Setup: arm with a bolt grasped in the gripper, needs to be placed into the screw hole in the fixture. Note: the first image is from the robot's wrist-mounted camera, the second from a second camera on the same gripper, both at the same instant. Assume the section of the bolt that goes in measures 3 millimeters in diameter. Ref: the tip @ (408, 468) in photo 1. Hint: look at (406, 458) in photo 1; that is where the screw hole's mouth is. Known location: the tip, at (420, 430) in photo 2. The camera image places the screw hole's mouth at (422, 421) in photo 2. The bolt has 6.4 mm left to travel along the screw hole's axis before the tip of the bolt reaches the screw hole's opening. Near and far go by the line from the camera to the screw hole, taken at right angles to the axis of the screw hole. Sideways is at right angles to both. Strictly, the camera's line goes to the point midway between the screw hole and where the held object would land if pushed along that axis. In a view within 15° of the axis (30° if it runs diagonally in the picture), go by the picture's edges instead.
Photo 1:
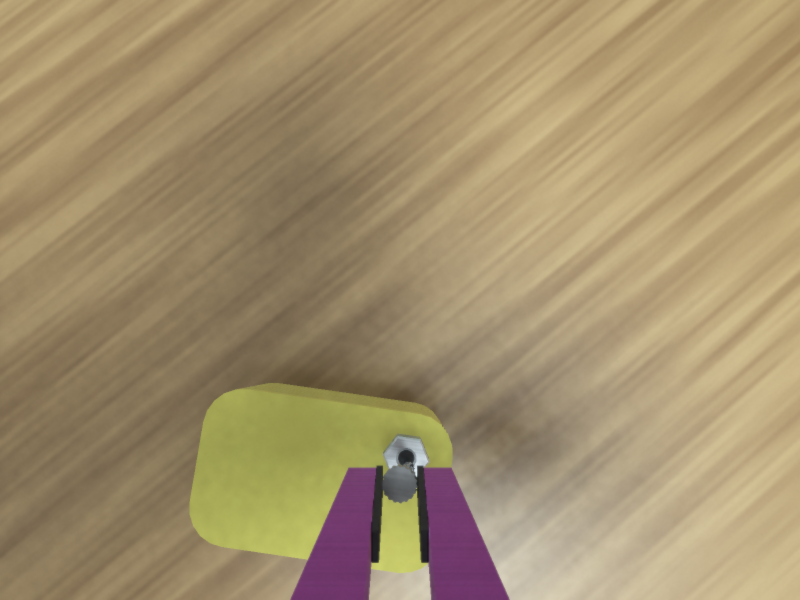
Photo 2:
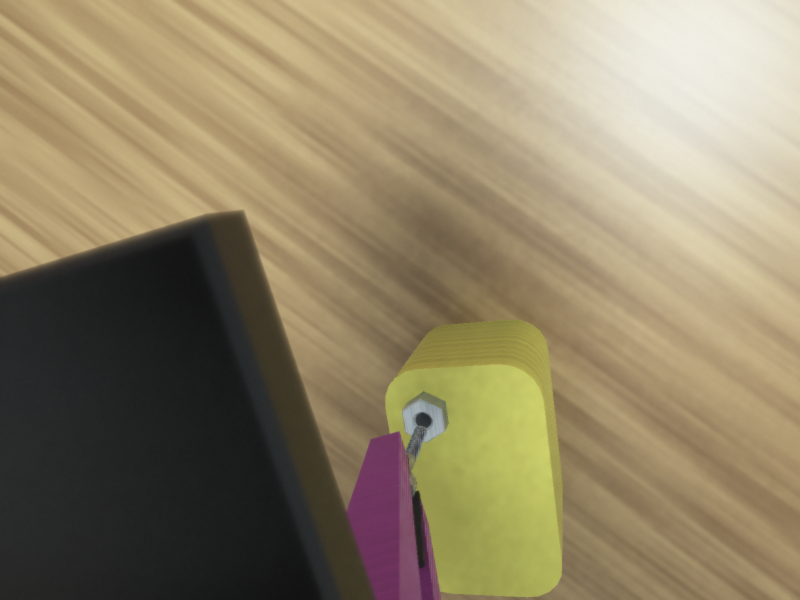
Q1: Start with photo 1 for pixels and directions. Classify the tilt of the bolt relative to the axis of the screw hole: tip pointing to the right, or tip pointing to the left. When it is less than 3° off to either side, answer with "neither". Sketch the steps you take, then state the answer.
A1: Tip at (408, 468)
20 mm back along its center line: (400, 483)
If it were straight, that would be at (410, 486)
The difference has a component of 9.9 px to the left
At about 4.96 px/mm, that's 9.9 / 4.96 = 2.0 mm
Its tail end leans asin(2.0 / 20) = 6° that way, so its tip points to the right
So: right
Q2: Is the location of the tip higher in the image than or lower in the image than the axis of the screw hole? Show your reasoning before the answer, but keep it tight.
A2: Tip at (408, 468), screw hole at (406, 458)
Gap along the axis ≈ 6.4 mm
Pushed straight in, it lands at (408, 463)
Its miss has a component of 4.7 px toward the bottom of the picture
Scale that way ≈ 4.16 px/mm
Offset = 4.7 / 4.16 = 1.1 mm
So: lower
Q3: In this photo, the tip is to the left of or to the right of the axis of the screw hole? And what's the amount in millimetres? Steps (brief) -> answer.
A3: Tip at (408, 468), screw hole at (406, 458)
Gap along the axis ≈ 6.4 mm
Pushed straight in, it lands at (408, 463)
Its miss has a component of 2.0 px to the right
Scale that way ≈ 4.08 px/mm
Offset = 2.0 / 4.08 = 0.5 mm
So: 0.5 mm right
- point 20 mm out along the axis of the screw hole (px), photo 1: (407, 474)
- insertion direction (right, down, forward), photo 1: [0.00, 0.10, 1.00]
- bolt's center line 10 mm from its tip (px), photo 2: (410, 455)
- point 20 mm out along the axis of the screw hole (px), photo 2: (402, 462)
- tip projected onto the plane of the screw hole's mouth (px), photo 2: (426, 419)
